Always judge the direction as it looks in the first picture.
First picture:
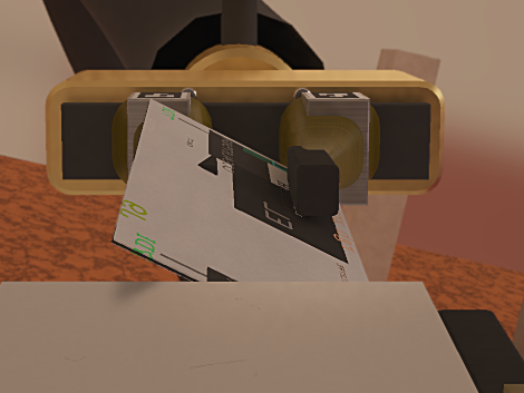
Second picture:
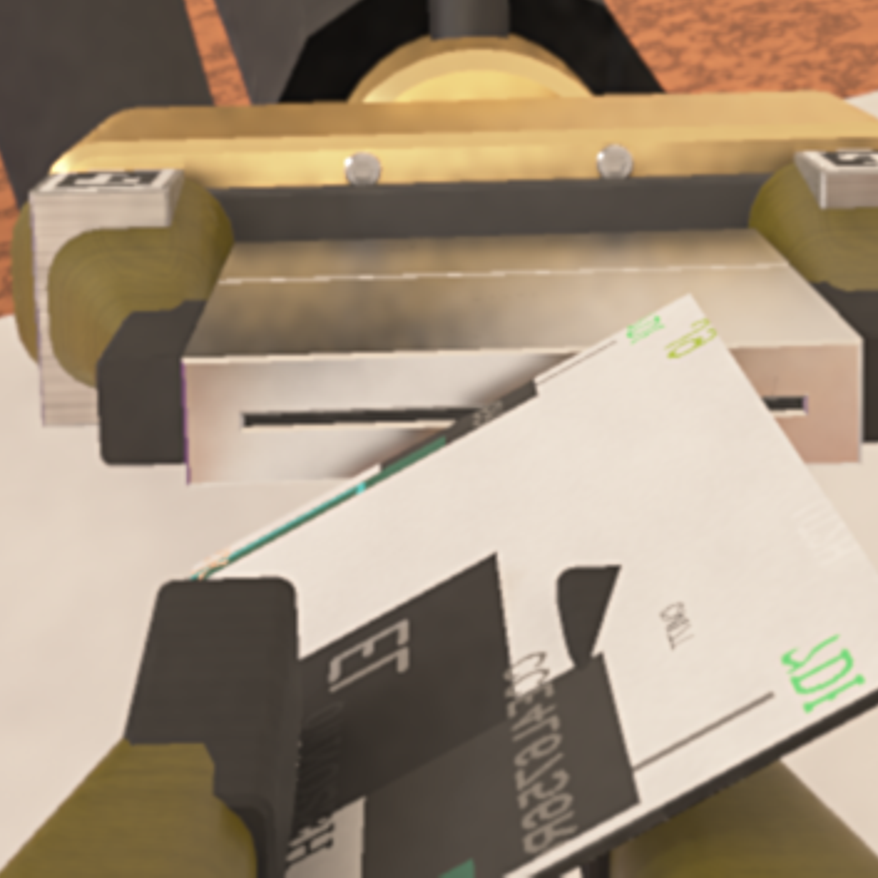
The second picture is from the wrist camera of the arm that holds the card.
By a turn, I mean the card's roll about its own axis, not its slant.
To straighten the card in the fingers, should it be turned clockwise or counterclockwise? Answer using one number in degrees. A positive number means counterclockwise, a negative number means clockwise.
27.8

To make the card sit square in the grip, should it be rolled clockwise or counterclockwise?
counterclockwise
